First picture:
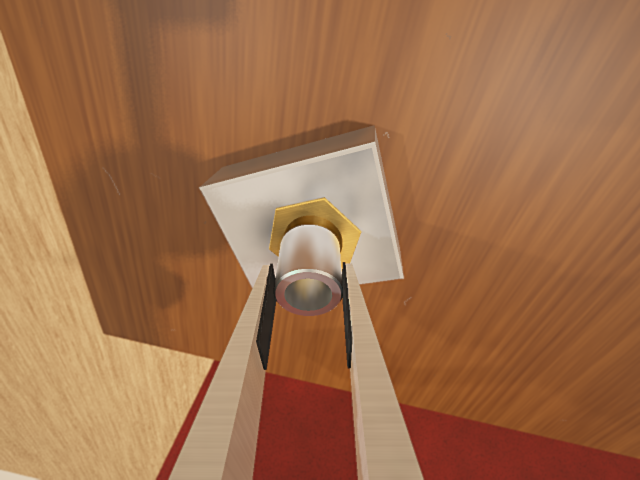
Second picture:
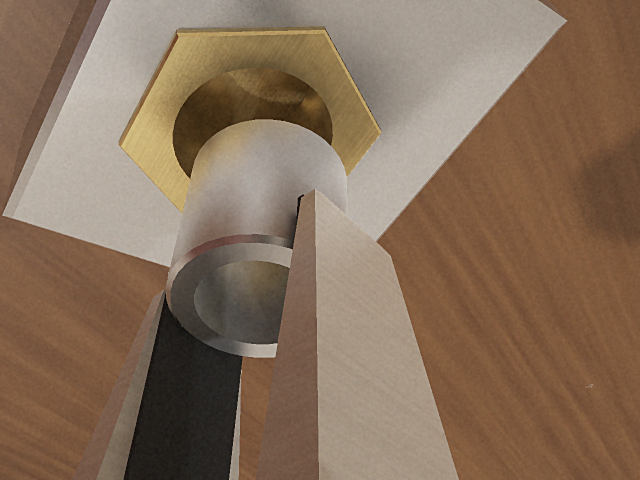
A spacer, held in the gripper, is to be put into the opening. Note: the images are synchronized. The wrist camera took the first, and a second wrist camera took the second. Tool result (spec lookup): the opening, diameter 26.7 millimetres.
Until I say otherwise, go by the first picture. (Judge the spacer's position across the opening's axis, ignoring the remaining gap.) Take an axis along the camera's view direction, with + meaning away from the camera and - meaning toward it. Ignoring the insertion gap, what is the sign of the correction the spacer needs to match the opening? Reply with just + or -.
+

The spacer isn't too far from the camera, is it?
No, it isn't.

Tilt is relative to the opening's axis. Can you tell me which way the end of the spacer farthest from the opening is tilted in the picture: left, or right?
Right

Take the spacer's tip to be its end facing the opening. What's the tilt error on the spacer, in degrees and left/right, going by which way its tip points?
9° left

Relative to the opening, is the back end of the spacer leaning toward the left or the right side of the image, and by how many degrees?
Toward the right side, 9 degrees

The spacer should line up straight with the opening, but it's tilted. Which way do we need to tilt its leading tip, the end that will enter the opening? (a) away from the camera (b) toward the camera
a

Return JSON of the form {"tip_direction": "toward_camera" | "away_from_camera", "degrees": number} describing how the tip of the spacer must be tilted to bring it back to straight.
{"tip_direction": "away_from_camera", "degrees": 4}

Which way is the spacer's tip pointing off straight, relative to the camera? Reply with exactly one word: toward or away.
toward
